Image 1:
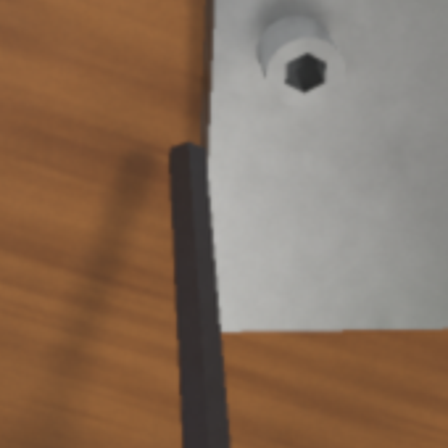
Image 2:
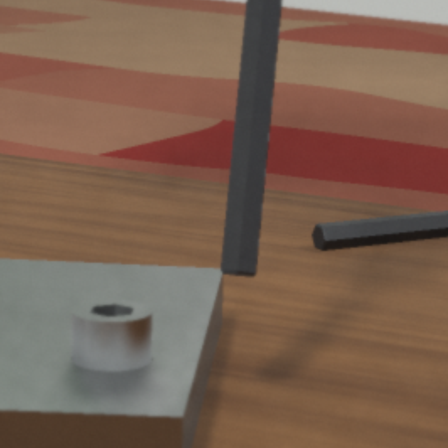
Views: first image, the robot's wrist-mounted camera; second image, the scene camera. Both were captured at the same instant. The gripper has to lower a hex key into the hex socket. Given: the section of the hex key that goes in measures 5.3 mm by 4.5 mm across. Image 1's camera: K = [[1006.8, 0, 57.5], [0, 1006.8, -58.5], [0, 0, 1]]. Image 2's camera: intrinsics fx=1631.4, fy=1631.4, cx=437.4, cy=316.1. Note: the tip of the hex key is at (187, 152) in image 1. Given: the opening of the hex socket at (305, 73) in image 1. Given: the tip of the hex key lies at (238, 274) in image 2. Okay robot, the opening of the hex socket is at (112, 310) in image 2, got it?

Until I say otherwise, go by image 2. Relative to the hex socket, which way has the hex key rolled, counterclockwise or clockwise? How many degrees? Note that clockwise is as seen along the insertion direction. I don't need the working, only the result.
0°

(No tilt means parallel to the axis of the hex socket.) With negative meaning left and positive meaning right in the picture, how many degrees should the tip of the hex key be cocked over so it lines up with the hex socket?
5°

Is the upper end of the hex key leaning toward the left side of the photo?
No

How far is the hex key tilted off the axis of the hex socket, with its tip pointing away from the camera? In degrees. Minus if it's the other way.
-20

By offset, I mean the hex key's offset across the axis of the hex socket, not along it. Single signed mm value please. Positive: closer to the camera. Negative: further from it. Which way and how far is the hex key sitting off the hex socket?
-8.2

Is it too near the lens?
No

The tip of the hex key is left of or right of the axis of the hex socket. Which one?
Right

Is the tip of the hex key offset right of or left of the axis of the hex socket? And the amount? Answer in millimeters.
Right, 15.7 mm
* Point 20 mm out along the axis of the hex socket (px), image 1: (348, 163)
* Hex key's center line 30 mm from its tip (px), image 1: (202, 387)
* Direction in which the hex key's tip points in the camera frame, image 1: [0.04, -0.65, 0.76]
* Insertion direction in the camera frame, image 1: [0.00, -0.36, 0.93]
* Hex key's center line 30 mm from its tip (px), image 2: (260, 47)
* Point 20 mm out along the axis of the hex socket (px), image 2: (113, 151)
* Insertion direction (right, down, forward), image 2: [-0.06, 0.96, 0.28]
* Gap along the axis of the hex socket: 2.7 mm
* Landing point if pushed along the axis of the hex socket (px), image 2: (237, 295)
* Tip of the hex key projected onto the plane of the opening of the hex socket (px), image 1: (184, 140)

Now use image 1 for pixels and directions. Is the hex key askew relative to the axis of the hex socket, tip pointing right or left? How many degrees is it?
Right, 9°
